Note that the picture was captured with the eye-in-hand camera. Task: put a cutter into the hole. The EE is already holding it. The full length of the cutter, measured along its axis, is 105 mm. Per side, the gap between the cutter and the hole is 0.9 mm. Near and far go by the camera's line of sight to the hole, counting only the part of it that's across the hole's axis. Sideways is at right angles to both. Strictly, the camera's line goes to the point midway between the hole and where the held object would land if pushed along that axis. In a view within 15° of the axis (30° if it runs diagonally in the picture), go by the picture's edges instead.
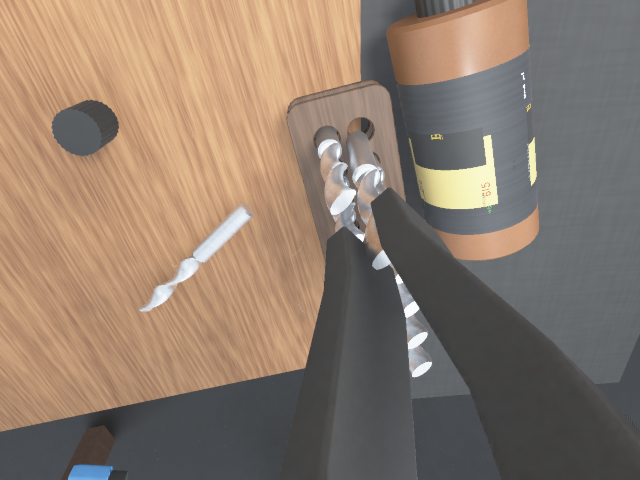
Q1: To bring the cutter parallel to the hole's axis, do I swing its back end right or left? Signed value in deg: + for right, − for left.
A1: +3

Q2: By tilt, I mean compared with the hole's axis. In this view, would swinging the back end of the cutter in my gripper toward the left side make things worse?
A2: Yes

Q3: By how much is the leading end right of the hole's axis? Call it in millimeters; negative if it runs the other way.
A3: -4.0

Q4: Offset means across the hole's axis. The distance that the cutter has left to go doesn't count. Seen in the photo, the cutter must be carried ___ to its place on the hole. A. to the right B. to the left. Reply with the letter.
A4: A

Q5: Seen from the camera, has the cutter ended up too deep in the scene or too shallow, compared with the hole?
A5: Too deep

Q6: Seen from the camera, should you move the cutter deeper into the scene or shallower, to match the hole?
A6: Shallower
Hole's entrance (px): [360, 131]
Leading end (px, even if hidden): [357, 141]
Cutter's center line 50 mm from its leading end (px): [367, 180]
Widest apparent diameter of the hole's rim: 26 px
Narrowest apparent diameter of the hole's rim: 25 px
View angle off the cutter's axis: 19 deg
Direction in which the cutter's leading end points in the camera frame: [-0.01, -0.52, 0.85]
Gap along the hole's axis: 2.3 mm
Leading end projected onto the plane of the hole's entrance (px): [356, 140]
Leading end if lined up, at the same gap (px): [361, 132]
